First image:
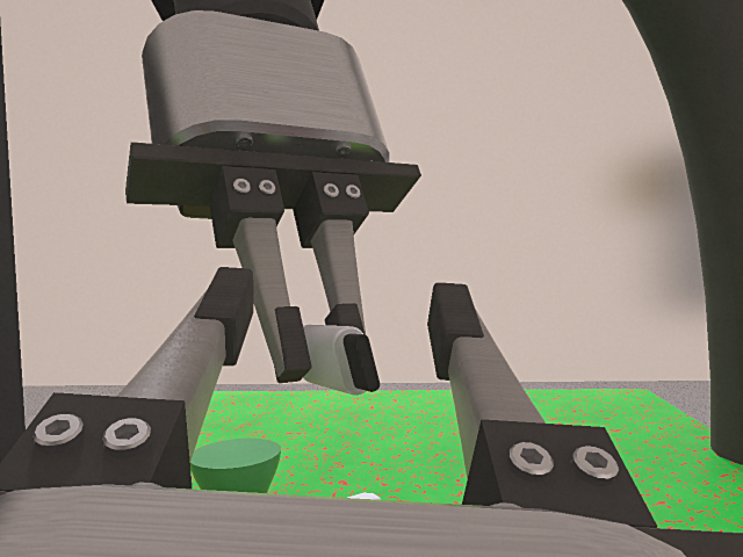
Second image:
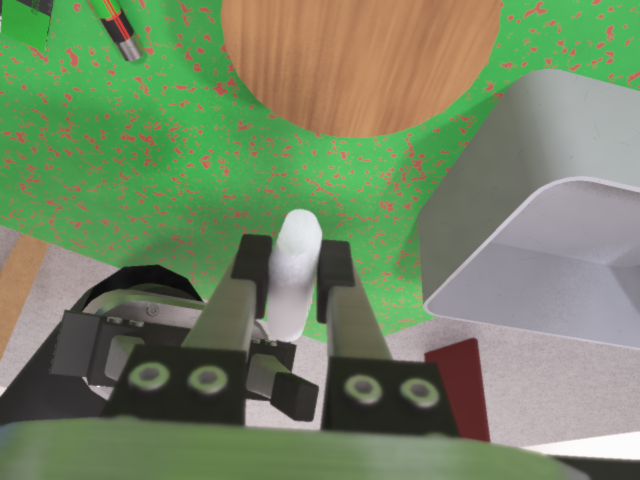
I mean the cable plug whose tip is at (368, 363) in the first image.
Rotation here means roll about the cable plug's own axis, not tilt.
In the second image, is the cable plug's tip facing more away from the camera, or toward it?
Away
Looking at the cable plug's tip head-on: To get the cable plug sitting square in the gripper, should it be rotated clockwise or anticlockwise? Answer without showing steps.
Clockwise
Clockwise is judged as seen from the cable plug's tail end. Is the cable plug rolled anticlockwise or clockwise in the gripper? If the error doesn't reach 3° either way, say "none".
Clockwise
